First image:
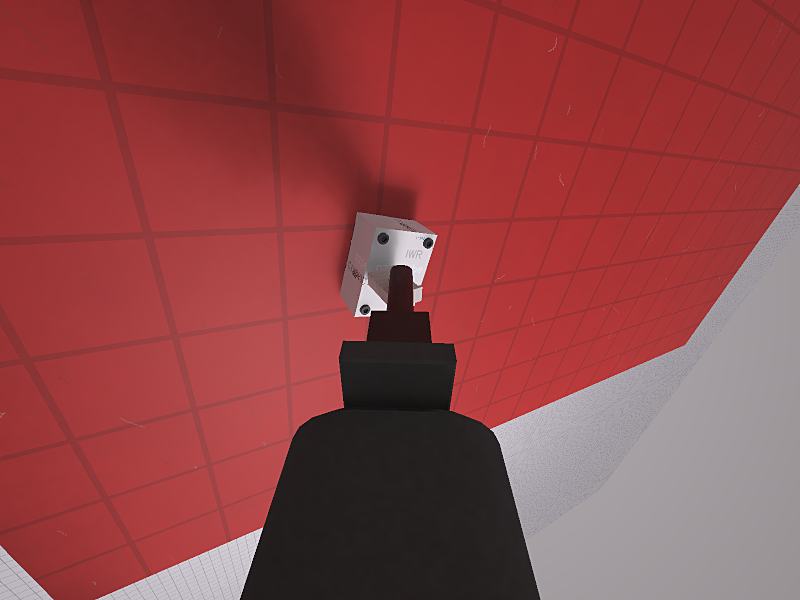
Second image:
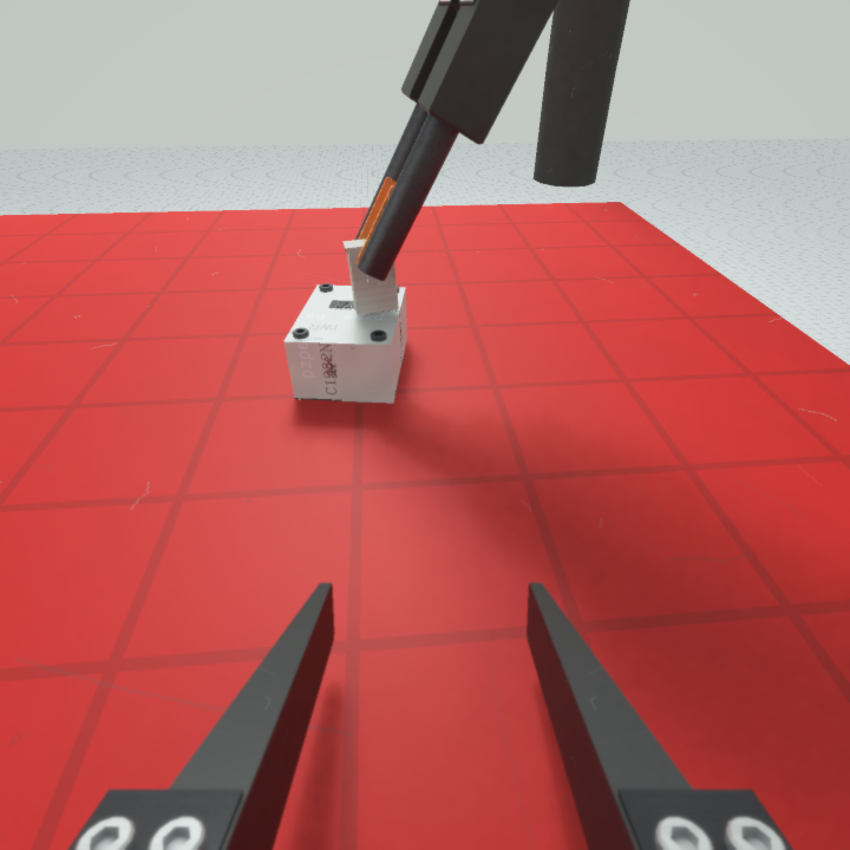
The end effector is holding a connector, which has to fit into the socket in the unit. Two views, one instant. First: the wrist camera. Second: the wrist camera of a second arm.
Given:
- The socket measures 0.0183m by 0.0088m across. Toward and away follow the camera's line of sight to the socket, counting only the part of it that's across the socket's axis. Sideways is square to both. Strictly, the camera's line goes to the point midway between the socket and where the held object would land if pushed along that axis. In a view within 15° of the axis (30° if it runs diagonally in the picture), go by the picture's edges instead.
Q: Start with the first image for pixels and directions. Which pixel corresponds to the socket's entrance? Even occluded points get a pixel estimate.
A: [394, 286]
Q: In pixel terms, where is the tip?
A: [381, 274]
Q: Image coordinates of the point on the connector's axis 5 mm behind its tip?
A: [385, 278]
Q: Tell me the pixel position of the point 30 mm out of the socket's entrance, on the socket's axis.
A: [419, 312]
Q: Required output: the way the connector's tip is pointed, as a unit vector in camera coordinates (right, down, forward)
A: [-0.51, -0.51, 0.69]
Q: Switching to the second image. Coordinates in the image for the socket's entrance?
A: [350, 304]
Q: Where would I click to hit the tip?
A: [376, 308]
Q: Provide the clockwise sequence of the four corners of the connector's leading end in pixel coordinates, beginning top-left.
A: [354, 307], [395, 301], [399, 309], [357, 315]
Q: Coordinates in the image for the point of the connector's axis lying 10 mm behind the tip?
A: [373, 286]
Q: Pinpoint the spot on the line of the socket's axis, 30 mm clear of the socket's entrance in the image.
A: [343, 235]
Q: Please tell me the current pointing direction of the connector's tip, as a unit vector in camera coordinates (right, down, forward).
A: [0.05, 0.80, 0.60]
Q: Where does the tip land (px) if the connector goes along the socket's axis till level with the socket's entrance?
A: [376, 314]
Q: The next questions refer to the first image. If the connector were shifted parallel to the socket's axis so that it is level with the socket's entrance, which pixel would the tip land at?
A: [379, 272]
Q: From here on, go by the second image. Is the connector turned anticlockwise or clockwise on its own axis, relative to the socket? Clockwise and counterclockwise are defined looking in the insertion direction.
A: anticlockwise
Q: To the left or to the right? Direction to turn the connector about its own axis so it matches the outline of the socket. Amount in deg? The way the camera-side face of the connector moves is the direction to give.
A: 18° left
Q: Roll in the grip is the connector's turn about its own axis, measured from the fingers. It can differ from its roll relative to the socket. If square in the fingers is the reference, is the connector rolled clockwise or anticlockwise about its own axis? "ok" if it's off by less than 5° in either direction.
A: ok
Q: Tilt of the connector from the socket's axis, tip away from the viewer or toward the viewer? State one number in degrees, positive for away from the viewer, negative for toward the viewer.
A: -1
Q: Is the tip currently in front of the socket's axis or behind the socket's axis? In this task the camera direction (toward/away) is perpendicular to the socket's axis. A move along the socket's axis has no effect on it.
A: in front
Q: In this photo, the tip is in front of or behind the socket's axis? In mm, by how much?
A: 11.6 mm in front
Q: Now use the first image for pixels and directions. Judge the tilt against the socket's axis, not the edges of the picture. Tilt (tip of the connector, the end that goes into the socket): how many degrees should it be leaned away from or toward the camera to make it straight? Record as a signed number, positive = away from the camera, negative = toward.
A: 3°
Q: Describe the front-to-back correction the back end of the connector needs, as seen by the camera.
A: Leaning toward the camera
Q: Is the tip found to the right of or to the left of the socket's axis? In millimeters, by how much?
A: 0.7 mm left
